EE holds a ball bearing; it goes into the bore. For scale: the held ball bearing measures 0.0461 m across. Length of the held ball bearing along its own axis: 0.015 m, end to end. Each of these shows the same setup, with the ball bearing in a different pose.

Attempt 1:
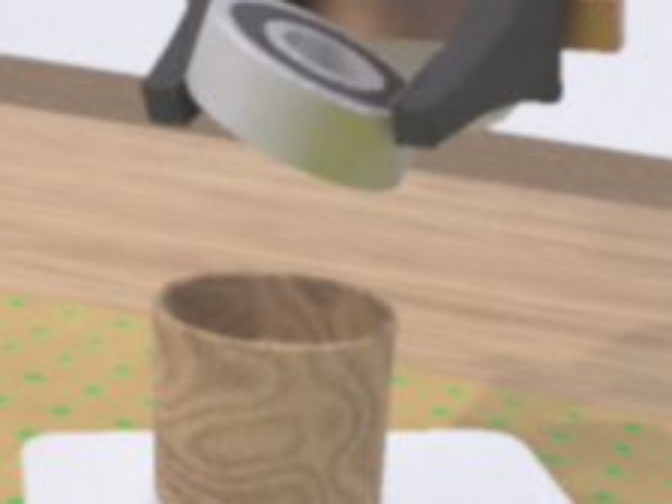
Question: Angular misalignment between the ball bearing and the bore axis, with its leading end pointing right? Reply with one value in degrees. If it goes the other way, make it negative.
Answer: -19
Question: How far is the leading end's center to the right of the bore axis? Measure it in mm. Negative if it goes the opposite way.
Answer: 2.9
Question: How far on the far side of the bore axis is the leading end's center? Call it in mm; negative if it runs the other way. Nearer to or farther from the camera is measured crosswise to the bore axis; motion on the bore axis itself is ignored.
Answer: 5.9
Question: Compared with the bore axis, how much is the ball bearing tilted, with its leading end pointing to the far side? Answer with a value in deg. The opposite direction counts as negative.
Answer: 8

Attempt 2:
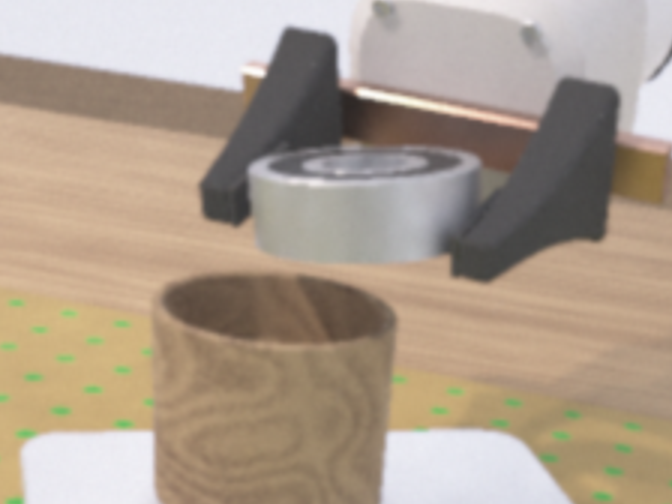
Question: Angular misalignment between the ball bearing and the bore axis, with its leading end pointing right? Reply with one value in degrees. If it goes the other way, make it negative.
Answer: 7
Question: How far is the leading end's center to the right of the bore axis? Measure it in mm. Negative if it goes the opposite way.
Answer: 18.2
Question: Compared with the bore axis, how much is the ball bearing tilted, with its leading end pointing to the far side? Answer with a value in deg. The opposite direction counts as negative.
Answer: -3

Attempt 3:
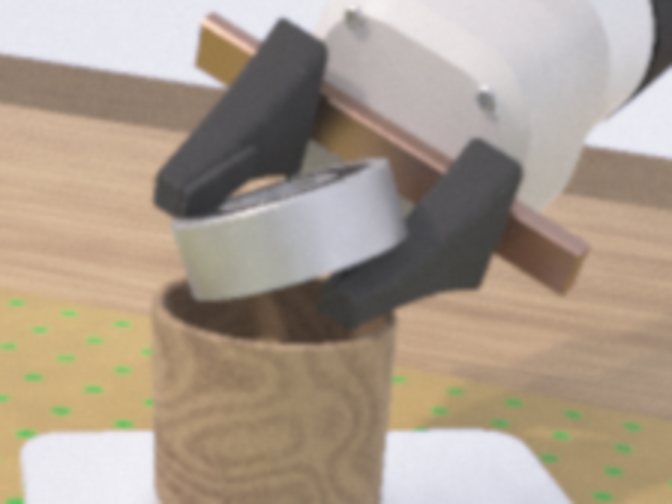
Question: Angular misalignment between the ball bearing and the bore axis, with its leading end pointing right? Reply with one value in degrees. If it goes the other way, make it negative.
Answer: 21
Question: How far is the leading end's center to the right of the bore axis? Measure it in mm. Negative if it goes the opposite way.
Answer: 4.6
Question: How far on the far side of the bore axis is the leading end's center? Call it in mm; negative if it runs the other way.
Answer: 1.8
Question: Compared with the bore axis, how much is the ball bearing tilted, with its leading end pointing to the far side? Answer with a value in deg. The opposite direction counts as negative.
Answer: -8

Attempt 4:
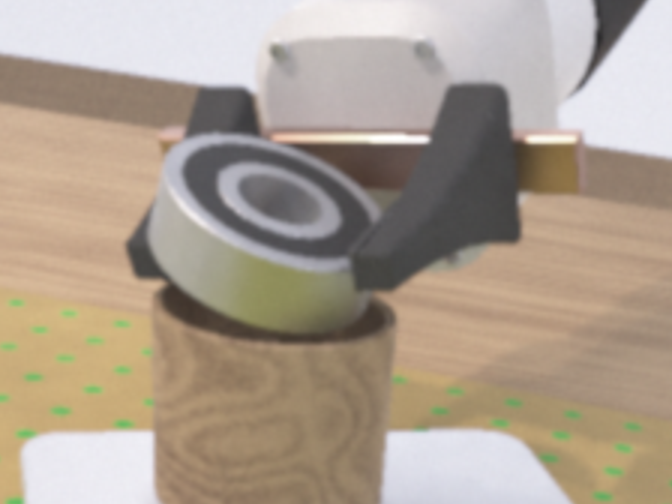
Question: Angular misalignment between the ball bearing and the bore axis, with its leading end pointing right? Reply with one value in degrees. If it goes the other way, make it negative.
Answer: -13
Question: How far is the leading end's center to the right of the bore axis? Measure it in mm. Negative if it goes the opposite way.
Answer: -3.4
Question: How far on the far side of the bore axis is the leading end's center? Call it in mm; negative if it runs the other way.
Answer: -0.4
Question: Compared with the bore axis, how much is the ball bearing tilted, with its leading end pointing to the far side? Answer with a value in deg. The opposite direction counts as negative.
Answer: 15

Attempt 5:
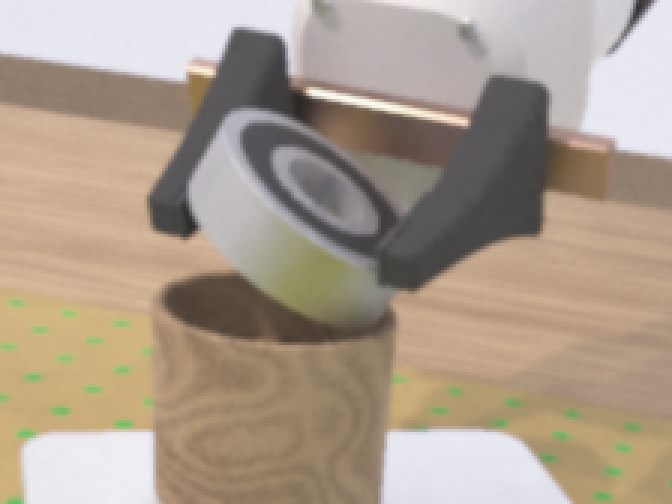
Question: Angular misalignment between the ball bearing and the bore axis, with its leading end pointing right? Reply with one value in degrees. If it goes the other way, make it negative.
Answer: -28
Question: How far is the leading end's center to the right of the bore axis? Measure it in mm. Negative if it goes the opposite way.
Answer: 2.2
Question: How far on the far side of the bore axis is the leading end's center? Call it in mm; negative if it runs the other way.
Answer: 1.6
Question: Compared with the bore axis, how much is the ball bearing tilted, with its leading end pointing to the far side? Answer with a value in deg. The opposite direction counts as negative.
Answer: 13

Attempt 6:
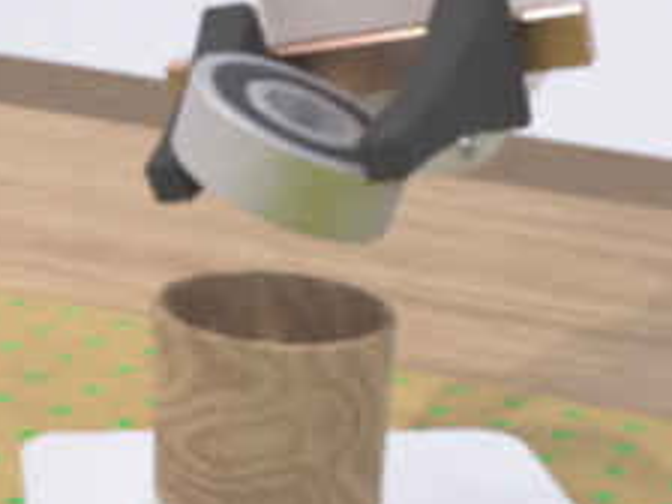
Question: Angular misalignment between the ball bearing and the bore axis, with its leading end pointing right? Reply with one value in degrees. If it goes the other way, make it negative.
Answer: -17
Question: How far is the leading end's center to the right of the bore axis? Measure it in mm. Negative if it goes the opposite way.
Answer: 0.5
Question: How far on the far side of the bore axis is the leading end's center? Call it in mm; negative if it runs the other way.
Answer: 6.2
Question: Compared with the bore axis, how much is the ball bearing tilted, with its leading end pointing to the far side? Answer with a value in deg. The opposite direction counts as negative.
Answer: 9

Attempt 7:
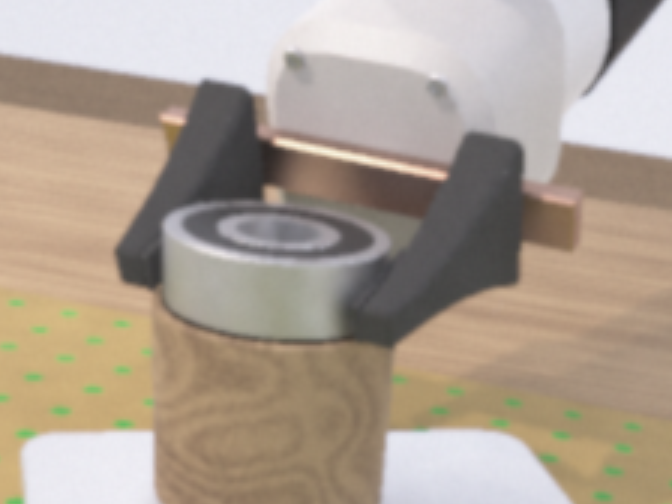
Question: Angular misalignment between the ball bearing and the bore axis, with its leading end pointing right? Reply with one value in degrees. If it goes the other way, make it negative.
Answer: 0
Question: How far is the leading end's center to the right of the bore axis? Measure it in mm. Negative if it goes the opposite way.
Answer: 0.0
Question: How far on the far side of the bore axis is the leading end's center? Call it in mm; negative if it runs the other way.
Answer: 0.0
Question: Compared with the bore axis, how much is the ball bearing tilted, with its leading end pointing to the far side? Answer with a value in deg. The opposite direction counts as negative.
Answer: 0
